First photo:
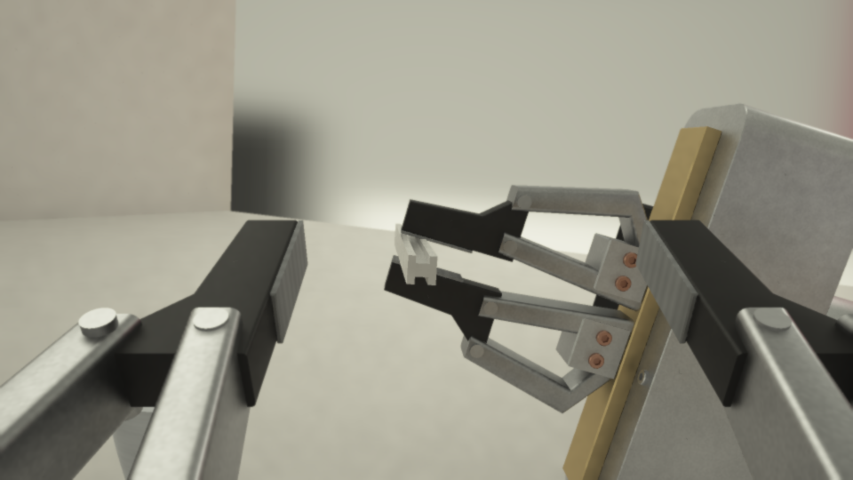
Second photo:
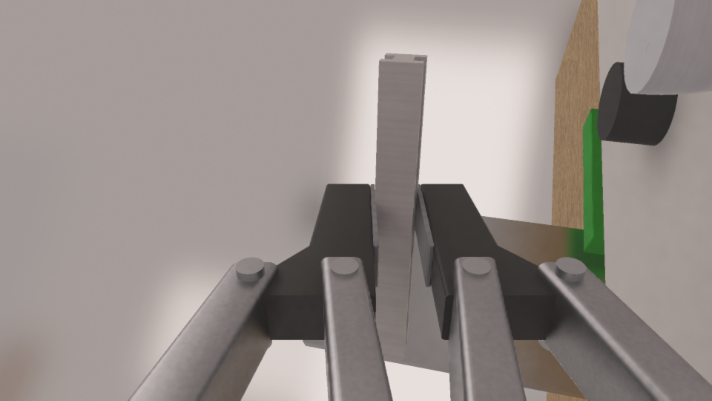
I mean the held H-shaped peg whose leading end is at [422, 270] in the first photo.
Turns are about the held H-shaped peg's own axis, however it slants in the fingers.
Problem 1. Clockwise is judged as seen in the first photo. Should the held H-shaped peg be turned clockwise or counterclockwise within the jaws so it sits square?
Clockwise
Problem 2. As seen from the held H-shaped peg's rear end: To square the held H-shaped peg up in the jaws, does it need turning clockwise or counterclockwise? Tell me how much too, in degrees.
Counterclockwise, 13 degrees
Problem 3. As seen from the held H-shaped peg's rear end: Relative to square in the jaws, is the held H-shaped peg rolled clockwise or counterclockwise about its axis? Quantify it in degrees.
Clockwise, 13 degrees
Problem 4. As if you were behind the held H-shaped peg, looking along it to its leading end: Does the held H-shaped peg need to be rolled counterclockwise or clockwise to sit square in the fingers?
Counterclockwise
